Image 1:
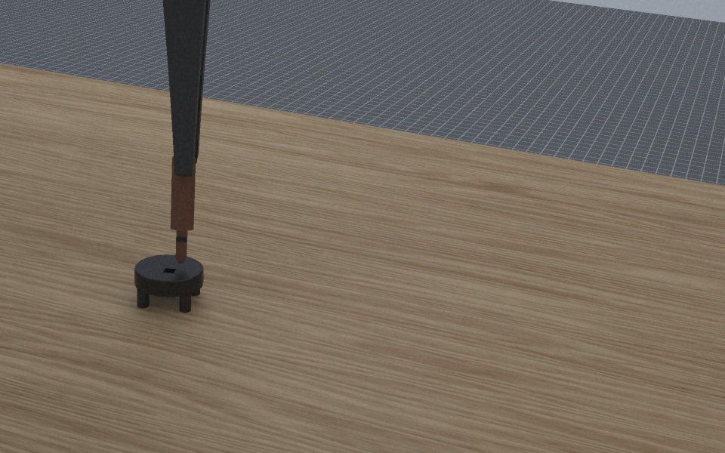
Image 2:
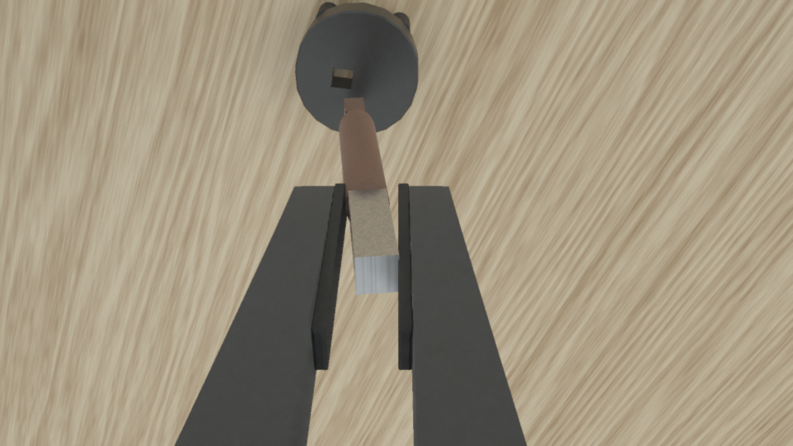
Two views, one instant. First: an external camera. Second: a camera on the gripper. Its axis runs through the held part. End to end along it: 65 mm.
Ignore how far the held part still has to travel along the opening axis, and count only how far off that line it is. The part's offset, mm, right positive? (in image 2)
3.4 mm

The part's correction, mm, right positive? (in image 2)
-3.4 mm

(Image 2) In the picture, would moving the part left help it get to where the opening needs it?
Yes

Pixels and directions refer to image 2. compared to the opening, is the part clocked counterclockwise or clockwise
counterclockwise

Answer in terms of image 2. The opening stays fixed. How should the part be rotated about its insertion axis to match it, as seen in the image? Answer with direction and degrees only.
clockwise 8 degrees

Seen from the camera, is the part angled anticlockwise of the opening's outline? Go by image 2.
Yes

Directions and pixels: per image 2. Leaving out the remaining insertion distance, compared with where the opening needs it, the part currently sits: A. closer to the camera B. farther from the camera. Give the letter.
B

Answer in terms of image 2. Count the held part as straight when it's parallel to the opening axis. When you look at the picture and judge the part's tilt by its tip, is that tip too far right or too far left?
The tip is too far left.
